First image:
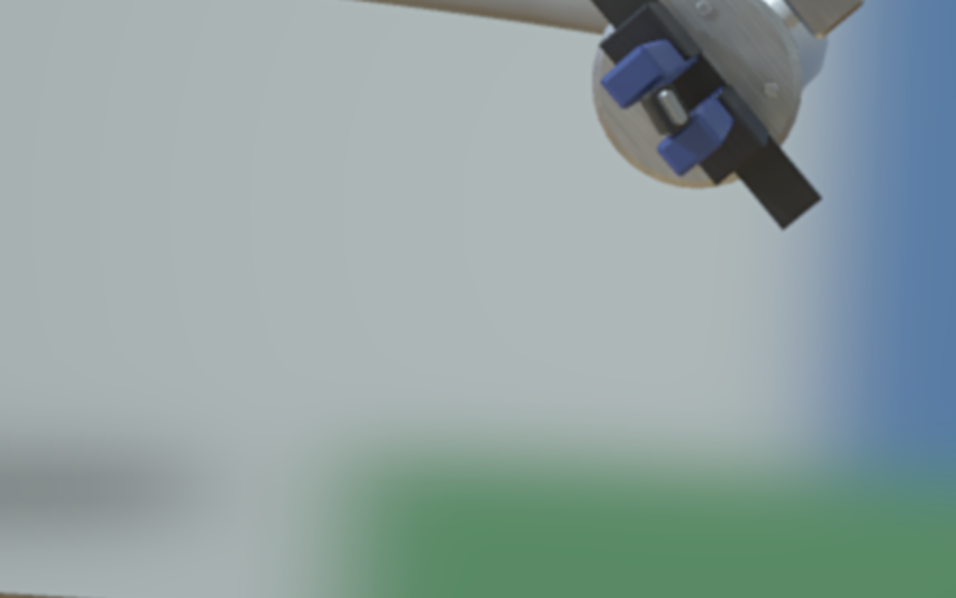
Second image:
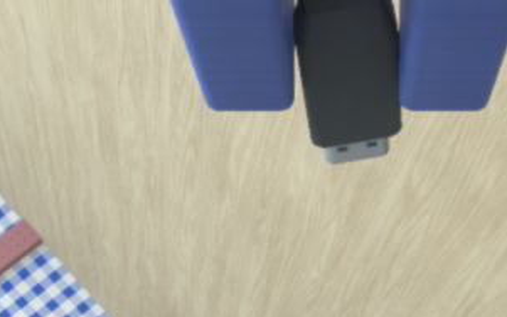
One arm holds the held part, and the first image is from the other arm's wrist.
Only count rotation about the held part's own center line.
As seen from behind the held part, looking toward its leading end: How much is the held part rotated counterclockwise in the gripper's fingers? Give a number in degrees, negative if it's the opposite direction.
8.6
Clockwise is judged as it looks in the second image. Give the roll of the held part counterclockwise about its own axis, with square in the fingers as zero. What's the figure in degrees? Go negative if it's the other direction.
8.6
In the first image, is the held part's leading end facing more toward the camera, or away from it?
Toward
